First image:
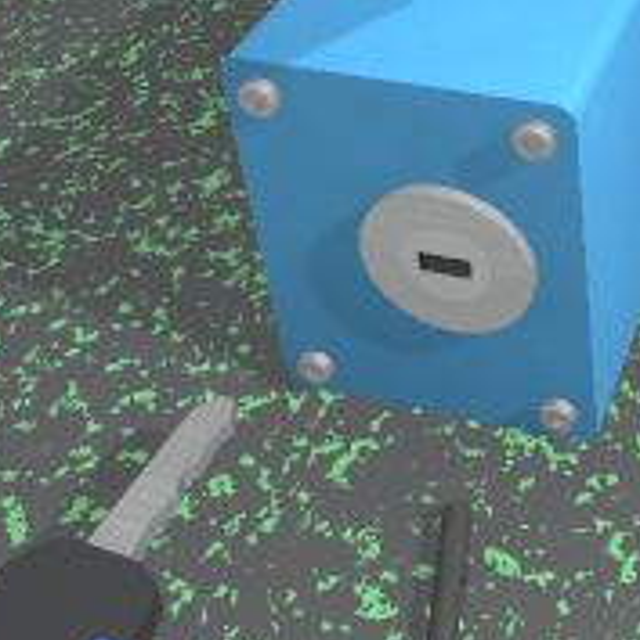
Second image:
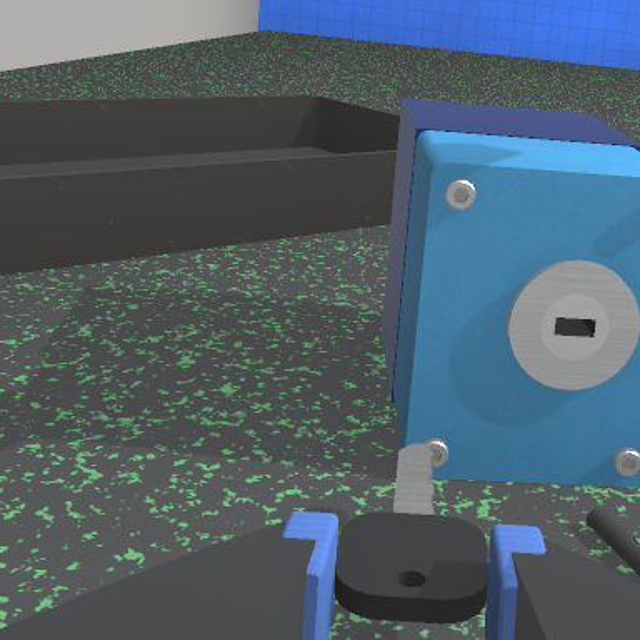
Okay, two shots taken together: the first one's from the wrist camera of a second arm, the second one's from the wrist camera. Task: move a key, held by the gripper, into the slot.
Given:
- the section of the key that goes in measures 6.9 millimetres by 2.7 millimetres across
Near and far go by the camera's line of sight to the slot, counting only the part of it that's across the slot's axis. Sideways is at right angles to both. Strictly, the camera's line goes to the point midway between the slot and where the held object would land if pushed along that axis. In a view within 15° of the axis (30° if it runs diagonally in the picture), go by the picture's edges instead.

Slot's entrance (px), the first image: [445, 265]
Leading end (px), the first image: [229, 403]
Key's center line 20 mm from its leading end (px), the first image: [133, 528]
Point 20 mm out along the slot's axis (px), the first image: [380, 380]
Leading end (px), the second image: [418, 450]
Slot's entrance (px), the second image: [575, 327]
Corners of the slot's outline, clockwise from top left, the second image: [556, 317], [596, 319], [593, 337], [553, 334]
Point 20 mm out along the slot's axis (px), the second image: [600, 367]
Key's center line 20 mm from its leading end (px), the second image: [415, 510]
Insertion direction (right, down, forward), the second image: [-0.09, -0.21, 0.97]
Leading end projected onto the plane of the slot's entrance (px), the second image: [413, 420]
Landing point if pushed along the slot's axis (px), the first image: [276, 334]
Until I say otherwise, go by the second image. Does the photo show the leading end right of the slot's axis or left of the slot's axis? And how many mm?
34.4 mm left
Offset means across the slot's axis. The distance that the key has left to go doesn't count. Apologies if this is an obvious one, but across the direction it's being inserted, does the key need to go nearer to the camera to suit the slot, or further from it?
nearer
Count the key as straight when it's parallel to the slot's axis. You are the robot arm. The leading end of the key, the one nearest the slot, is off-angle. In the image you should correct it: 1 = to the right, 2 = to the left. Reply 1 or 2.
2
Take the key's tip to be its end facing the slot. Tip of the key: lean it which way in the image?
Left
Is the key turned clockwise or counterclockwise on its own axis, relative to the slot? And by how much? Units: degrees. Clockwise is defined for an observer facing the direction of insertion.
1.8° counterclockwise
